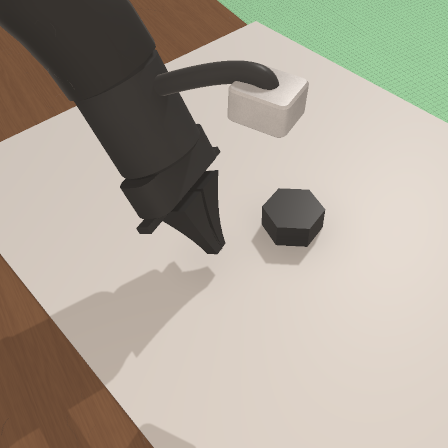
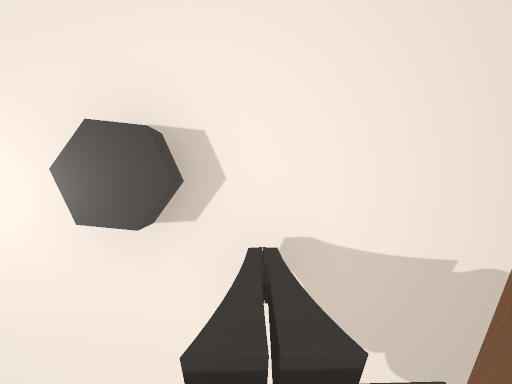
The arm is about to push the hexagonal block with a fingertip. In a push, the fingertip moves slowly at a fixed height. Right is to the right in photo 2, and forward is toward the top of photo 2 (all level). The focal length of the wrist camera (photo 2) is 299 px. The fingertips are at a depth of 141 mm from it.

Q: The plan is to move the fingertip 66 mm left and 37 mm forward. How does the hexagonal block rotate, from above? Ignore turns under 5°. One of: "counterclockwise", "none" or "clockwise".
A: none

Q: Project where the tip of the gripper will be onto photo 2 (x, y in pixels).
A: (118, 177)

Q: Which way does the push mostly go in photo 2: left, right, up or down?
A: left

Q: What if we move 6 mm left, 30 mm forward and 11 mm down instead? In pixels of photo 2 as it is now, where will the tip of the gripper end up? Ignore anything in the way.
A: (248, 191)

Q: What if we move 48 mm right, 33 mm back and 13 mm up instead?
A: (372, 337)

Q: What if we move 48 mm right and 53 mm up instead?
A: (431, 299)

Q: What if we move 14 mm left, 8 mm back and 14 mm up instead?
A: (231, 284)

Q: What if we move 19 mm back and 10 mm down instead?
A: (261, 288)

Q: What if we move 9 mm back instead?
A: (262, 274)

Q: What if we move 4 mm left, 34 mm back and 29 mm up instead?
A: (255, 363)
